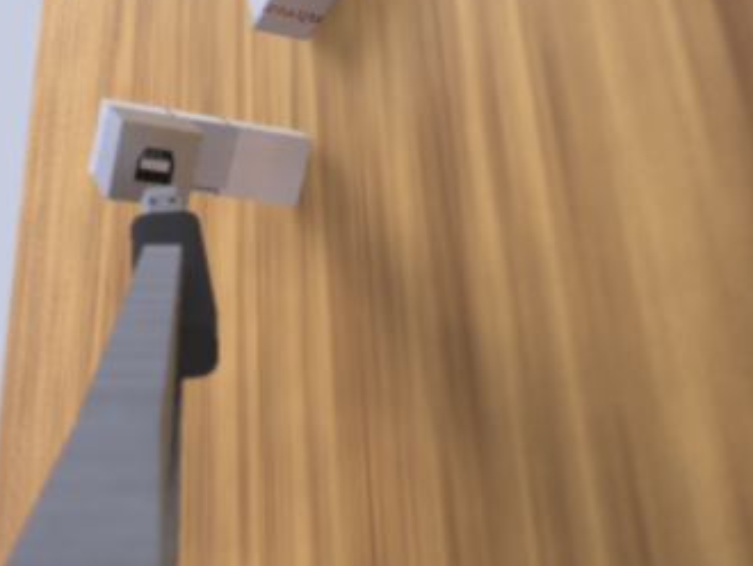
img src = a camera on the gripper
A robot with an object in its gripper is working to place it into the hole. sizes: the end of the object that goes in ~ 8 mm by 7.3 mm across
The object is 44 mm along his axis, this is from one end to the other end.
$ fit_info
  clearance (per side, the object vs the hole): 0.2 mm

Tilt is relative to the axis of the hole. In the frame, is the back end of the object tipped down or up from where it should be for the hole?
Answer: down
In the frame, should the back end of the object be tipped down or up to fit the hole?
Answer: up
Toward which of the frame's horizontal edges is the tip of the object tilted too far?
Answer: Toward the top edge
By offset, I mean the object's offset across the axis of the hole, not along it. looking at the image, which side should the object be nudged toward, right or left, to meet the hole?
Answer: right
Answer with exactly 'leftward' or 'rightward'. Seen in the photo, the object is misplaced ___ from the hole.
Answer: leftward
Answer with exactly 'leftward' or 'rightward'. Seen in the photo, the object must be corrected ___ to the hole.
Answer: rightward
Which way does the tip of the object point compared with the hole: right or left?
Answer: Right
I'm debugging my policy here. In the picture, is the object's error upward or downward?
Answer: Downward
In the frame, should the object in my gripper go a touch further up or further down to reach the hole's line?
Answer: up
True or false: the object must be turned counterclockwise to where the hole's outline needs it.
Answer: False
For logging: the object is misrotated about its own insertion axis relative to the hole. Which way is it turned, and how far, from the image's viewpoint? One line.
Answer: counterclockwise 16 degrees
